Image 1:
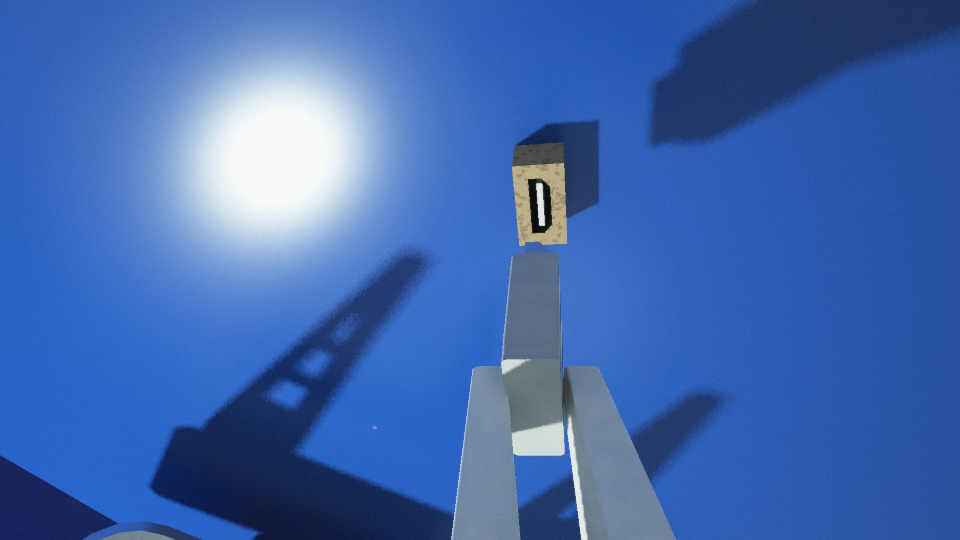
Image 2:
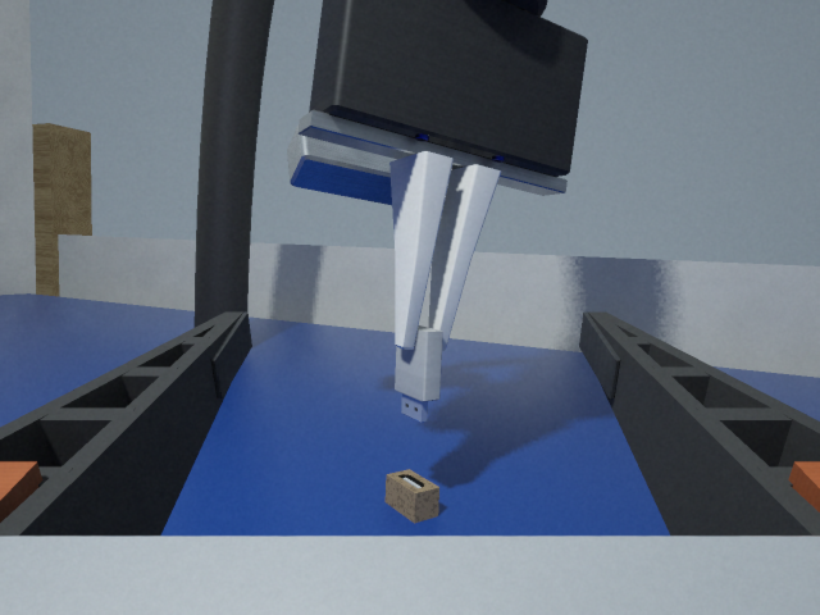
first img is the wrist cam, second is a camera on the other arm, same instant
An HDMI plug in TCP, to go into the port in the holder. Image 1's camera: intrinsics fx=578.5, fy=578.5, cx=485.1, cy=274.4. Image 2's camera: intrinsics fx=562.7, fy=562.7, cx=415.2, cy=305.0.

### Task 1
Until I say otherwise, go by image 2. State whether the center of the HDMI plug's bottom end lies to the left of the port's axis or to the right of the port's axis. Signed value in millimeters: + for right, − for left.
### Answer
0.2
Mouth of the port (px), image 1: (540, 206)
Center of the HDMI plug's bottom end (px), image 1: (539, 270)
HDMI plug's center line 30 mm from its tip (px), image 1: (535, 380)
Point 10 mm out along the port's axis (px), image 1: (539, 228)
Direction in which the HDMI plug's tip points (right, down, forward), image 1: [0.09, -0.57, 0.81]
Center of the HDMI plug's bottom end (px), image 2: (415, 417)
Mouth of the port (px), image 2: (412, 480)
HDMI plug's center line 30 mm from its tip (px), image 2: (418, 343)
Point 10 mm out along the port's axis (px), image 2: (413, 456)
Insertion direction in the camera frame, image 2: [-0.04, 0.99, 0.10]
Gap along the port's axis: 26.6 mm
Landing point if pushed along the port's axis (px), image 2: (412, 480)
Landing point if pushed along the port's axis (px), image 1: (541, 207)
